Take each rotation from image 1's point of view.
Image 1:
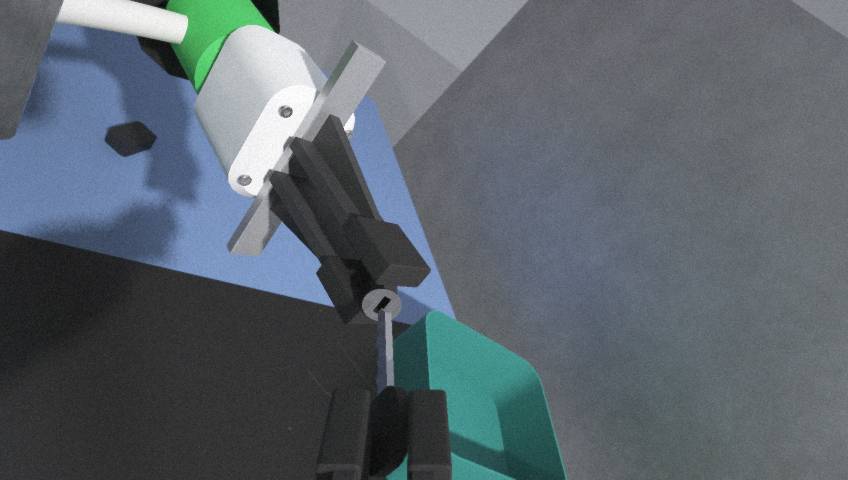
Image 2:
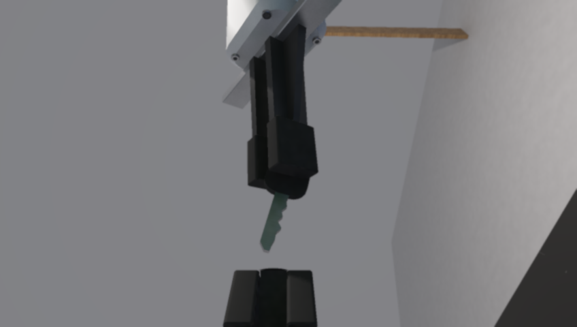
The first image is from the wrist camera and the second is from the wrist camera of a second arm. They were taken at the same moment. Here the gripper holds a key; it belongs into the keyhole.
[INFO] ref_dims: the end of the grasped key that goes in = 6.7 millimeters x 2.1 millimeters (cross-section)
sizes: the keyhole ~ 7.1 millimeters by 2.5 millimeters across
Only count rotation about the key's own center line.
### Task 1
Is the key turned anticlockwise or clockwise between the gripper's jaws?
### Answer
clockwise
